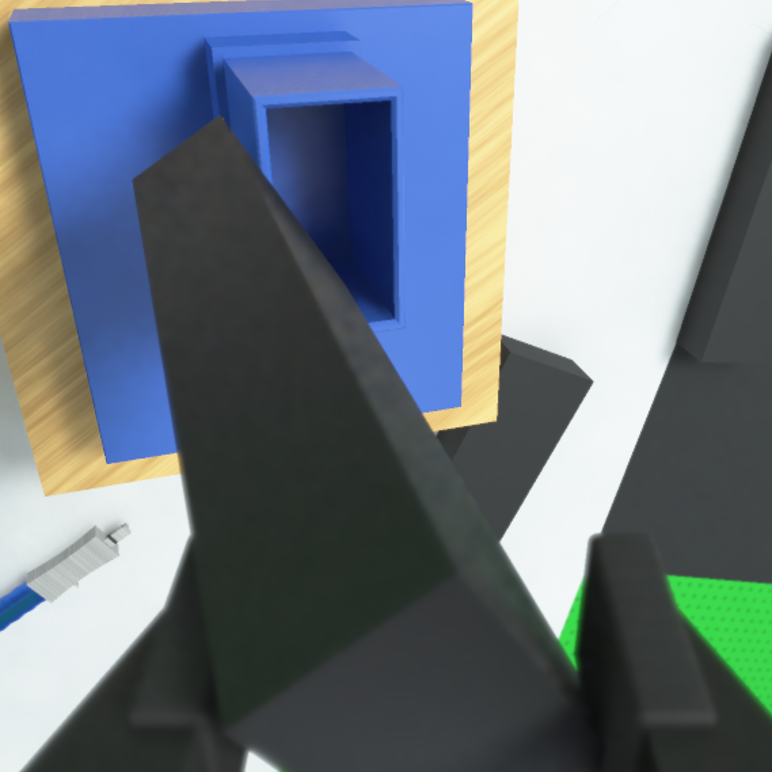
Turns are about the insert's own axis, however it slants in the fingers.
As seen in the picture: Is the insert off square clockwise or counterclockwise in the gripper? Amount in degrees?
counterclockwise, 31°

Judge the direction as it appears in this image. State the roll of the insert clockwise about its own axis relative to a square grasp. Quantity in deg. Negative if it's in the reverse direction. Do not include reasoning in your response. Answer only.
-31

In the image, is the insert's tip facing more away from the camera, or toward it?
away
